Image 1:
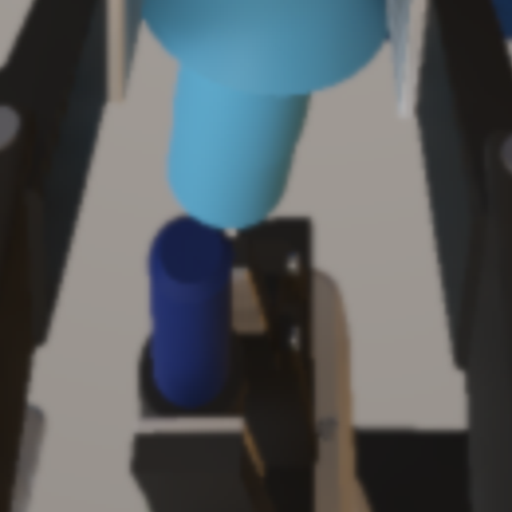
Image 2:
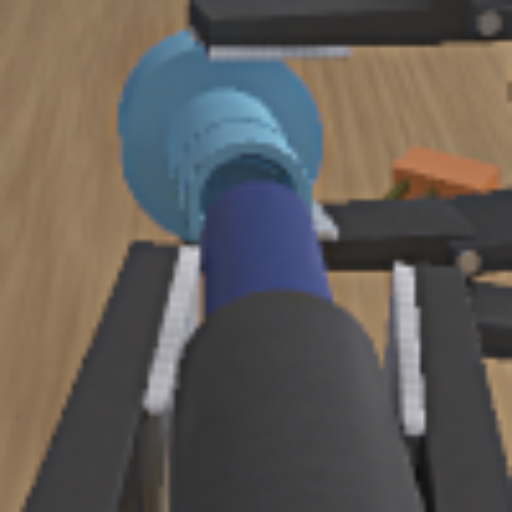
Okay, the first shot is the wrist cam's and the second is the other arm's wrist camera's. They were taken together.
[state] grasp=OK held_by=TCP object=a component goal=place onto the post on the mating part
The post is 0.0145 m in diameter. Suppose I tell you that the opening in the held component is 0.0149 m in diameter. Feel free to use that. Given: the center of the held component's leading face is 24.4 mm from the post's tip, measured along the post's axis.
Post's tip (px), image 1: (190, 250)
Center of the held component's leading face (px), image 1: (227, 168)
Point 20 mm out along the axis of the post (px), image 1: (190, 181)
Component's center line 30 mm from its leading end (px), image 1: (254, 33)
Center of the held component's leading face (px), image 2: (249, 203)
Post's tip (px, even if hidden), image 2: (257, 229)
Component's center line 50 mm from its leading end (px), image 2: (217, 134)
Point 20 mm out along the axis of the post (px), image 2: (250, 175)
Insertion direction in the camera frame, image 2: [0.09, 0.17, -0.98]
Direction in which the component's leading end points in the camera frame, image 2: [0.16, 0.06, -0.98]
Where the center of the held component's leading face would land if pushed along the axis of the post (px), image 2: (257, 273)
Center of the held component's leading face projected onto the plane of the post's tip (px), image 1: (225, 254)
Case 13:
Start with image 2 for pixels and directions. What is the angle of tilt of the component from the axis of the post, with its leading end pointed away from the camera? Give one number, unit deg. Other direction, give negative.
-5.6
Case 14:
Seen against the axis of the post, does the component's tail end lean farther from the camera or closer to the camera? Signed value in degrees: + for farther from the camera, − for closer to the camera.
5.6
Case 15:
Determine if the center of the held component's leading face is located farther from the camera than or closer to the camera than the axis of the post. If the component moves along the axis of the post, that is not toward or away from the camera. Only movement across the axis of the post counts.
Farther
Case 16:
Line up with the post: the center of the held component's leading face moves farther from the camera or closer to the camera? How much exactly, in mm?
Closer, 5.9 mm
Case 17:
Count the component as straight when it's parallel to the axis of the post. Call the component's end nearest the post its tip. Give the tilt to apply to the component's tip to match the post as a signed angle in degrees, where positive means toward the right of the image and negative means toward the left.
-4.9°
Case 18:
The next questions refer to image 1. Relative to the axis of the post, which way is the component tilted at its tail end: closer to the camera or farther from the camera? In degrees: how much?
Farther, 3.3°
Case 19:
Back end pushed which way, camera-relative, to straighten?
Toward the camera.
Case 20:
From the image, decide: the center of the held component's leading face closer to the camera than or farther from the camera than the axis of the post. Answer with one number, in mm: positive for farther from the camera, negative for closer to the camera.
-0.8
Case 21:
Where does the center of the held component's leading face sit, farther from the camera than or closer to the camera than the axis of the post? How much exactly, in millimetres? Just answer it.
Closer, 0.8 mm
